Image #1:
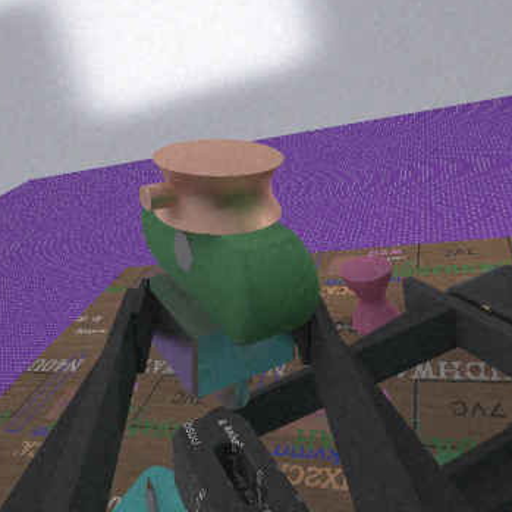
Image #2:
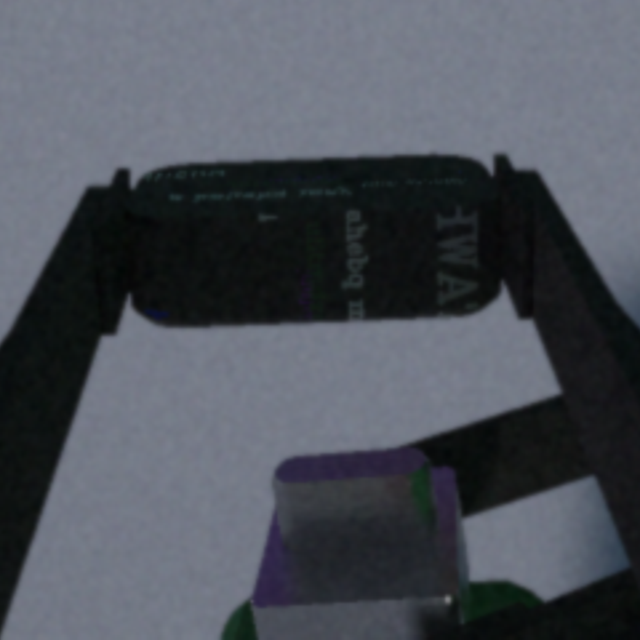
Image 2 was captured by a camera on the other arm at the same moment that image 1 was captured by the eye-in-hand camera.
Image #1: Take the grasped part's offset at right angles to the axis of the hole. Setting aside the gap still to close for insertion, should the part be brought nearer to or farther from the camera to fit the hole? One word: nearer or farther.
farther
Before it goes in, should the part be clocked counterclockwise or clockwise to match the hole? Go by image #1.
clockwise
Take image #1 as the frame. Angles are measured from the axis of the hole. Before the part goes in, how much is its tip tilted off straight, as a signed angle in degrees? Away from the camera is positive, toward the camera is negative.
+7°
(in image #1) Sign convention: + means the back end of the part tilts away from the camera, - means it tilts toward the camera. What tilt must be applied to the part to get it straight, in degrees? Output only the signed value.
+7
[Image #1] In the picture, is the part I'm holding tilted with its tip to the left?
Yes
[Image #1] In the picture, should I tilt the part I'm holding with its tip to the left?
No
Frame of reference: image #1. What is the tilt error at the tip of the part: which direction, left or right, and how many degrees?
Left, 2°
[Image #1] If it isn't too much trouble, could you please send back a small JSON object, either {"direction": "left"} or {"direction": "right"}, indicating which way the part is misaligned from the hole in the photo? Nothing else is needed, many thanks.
{"direction": "left"}
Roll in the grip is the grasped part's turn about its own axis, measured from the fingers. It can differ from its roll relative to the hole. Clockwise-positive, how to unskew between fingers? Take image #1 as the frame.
+28°
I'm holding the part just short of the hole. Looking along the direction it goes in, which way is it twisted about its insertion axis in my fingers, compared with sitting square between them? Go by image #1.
Counterclockwise
